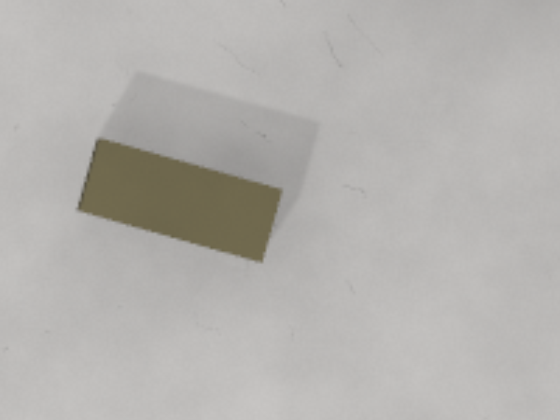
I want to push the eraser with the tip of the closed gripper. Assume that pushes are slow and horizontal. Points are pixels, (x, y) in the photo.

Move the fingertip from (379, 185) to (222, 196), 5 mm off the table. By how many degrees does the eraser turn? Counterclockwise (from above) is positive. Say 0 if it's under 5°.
0
